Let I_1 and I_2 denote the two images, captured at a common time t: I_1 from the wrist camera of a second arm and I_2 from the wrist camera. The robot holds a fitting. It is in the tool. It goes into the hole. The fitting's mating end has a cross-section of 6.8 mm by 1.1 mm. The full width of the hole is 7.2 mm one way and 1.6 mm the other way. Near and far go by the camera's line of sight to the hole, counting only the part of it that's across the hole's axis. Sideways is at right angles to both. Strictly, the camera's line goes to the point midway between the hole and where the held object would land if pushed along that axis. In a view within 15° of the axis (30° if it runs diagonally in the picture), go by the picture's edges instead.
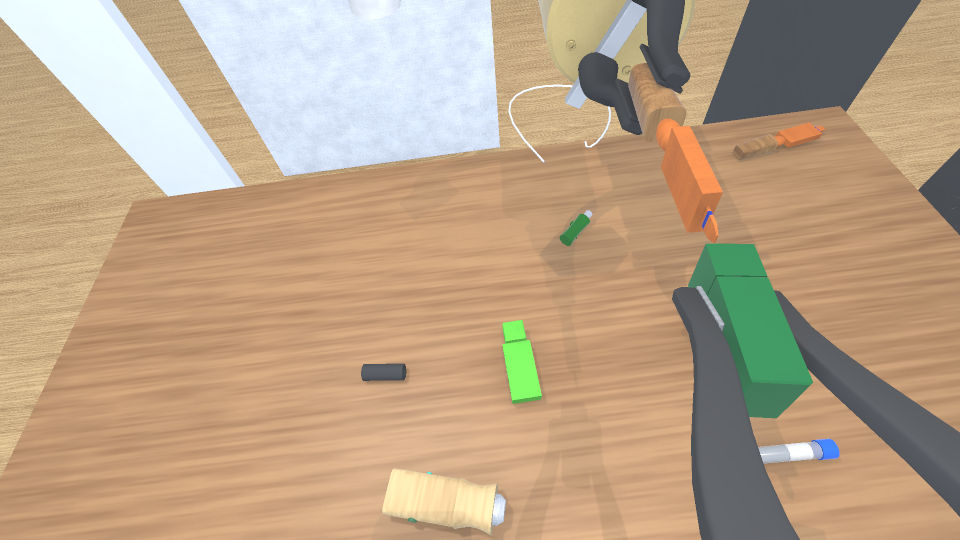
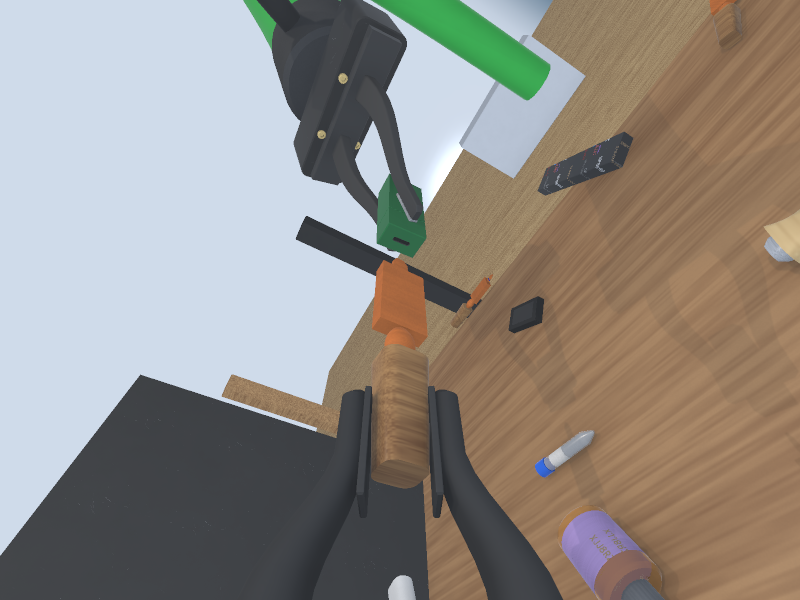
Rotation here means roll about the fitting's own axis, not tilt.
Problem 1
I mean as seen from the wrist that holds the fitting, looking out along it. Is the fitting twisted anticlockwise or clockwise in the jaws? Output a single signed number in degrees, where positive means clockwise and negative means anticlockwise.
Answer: 29
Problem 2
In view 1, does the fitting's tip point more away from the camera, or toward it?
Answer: toward
